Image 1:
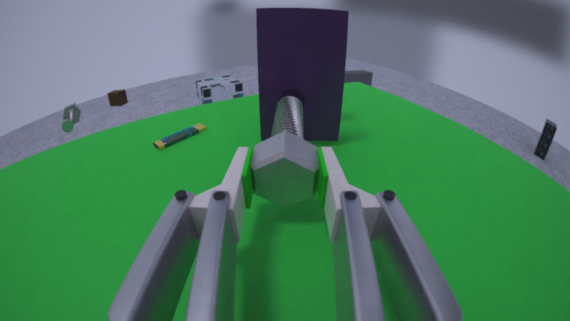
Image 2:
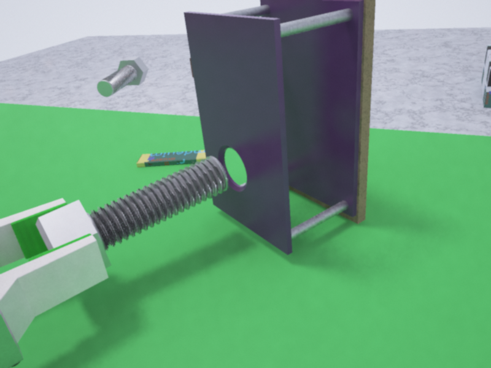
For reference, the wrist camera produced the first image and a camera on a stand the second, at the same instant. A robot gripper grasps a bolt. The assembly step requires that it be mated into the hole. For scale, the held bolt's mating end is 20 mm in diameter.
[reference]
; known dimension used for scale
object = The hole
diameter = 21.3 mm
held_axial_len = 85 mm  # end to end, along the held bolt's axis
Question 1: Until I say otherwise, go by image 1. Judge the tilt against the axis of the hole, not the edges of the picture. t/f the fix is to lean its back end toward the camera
true

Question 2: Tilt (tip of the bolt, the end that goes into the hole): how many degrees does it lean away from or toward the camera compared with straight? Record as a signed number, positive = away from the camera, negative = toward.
-5°

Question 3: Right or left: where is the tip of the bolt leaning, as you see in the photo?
right

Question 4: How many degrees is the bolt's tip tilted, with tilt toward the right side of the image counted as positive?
3°

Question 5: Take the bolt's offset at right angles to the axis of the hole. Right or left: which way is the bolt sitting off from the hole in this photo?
left
